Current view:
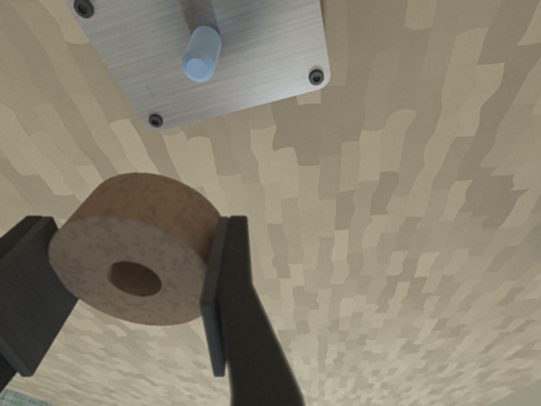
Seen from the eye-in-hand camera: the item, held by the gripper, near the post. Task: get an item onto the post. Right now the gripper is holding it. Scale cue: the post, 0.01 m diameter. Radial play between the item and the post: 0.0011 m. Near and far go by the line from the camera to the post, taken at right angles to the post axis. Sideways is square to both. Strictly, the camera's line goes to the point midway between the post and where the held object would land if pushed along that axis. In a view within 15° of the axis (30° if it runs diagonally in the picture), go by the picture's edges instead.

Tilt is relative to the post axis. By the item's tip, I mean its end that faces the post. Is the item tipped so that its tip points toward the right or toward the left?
Its tip points toward the right.
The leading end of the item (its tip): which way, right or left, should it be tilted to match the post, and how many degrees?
Left, 8°
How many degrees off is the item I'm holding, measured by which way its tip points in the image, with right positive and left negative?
8°
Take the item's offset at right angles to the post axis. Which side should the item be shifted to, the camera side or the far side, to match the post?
The camera side, 23.9 mm.
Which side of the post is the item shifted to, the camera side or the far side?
The far side, 23.9 mm.
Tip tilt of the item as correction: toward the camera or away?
As correction, the tip should be tilted 7° toward the camera.
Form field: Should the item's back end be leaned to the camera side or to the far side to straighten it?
The back end should be leaned 7° to the far side.
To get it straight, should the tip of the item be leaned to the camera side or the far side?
Lean it 7° to the camera side.
